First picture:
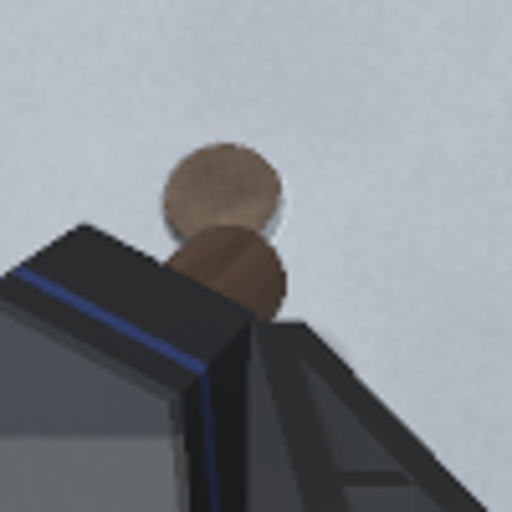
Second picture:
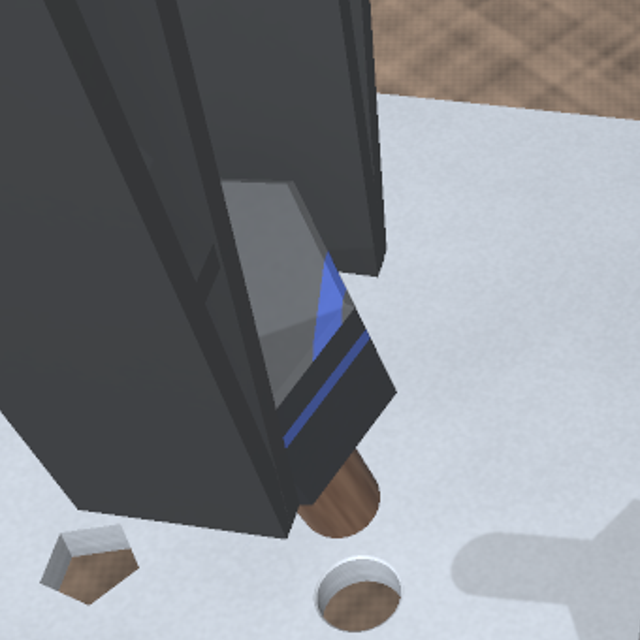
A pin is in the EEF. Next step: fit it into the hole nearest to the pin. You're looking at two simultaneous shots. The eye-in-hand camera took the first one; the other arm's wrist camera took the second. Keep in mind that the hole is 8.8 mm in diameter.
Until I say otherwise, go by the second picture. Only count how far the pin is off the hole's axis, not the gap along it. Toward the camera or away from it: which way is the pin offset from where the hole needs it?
Toward
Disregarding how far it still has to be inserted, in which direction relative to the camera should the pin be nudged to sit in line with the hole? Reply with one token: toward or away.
away
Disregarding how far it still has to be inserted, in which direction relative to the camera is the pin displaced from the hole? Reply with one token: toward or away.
toward
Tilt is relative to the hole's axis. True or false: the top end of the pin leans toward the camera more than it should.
True
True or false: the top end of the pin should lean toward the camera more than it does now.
False
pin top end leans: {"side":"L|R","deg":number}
{"side":"L","deg":8}
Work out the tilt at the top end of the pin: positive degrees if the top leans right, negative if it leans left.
-8°
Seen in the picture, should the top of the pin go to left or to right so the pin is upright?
right
